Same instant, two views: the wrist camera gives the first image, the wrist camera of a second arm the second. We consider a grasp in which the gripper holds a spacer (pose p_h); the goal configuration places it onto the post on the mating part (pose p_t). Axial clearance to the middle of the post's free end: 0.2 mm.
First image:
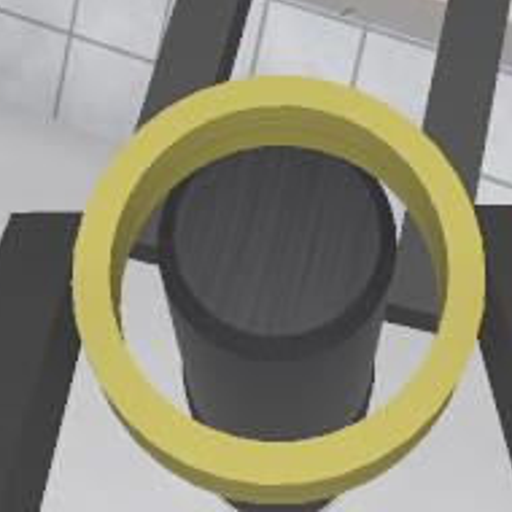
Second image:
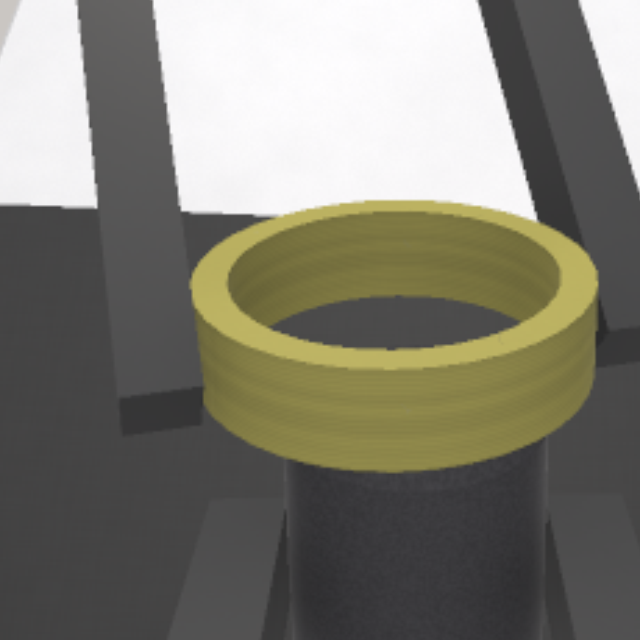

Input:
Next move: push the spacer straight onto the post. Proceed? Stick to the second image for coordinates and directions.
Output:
Not yet. Move the spacer 6 mm to the near side. Then push it straight on.
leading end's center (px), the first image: [279, 293]
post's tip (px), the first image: [277, 231]
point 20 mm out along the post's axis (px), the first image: [276, 156]
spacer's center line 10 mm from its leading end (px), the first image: [279, 261]
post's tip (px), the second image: [415, 397]
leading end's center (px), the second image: [396, 364]
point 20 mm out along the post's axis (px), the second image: [412, 205]
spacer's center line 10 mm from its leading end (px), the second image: [394, 274]
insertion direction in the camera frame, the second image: [0.01, 0.94, 0.33]
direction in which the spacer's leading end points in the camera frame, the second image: [0.01, 0.94, 0.33]
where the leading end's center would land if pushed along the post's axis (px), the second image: [396, 366]
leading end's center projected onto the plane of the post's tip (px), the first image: [279, 294]
